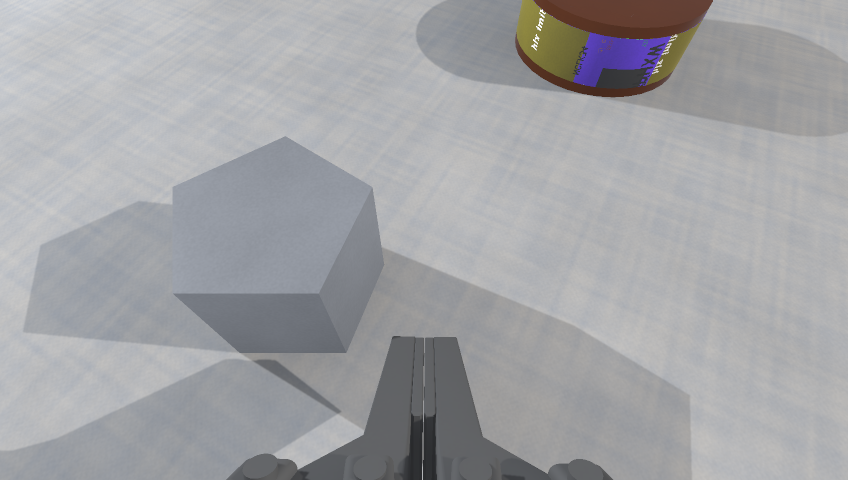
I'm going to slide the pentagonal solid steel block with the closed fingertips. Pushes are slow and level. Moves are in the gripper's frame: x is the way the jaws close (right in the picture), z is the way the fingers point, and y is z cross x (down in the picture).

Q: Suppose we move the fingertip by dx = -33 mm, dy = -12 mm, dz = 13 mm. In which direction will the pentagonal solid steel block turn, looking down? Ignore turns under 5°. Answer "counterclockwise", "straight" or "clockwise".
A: clockwise

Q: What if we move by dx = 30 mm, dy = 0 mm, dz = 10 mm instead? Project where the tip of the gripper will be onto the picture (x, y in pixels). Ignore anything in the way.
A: (533, 354)

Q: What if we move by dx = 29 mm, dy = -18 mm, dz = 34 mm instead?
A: (517, 264)
